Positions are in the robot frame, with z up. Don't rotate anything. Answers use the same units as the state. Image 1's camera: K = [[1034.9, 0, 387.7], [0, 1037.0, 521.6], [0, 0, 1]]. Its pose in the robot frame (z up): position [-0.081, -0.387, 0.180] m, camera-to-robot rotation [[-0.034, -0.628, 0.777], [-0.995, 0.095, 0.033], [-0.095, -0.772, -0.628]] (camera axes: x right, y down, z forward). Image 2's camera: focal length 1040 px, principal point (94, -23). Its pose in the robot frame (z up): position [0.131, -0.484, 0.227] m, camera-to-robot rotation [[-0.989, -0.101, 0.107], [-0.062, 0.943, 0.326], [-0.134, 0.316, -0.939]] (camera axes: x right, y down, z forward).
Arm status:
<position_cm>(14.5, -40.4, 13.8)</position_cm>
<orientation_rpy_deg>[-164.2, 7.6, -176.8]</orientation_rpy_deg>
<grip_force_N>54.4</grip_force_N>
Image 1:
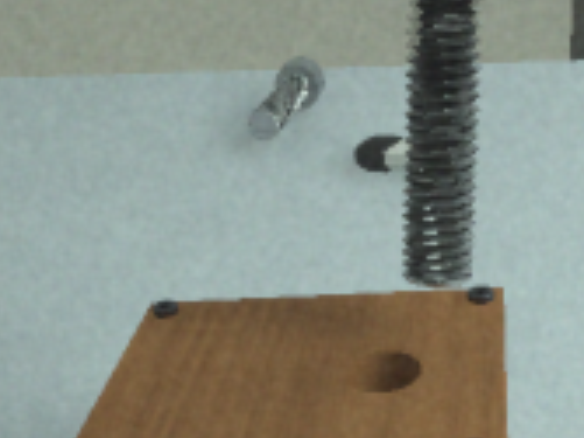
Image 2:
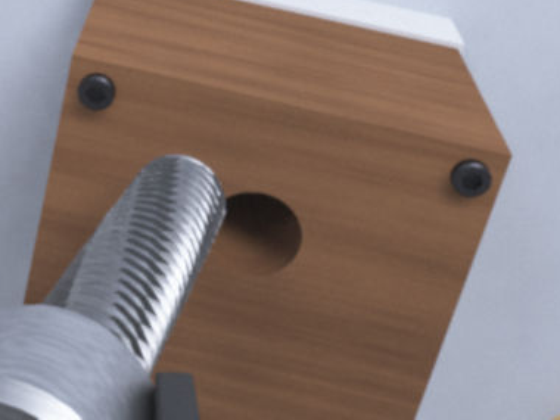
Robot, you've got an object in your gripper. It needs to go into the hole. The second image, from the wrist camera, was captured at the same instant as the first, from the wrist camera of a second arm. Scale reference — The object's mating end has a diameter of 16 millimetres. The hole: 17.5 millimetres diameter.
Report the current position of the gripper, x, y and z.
(14.5, -40.4, 13.8)
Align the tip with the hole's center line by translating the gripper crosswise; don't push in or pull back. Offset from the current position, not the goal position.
(-1.4, 1.4, 0.0)
